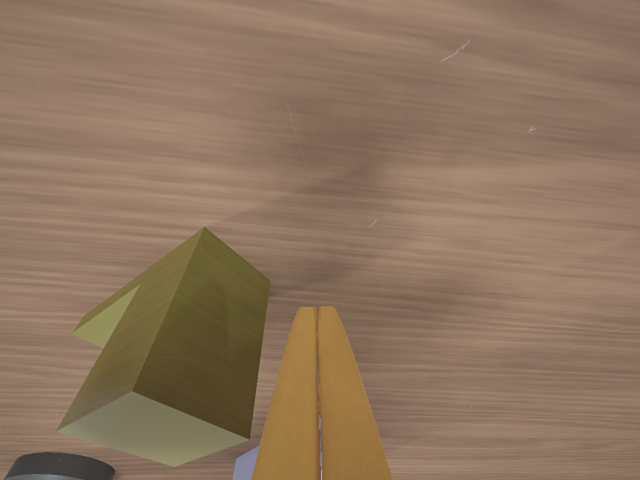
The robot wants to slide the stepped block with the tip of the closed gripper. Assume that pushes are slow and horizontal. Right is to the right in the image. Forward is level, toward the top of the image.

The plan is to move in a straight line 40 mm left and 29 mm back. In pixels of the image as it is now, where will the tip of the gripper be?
[200, 370]

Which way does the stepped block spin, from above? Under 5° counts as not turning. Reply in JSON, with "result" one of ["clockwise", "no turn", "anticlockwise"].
{"result": "no turn"}
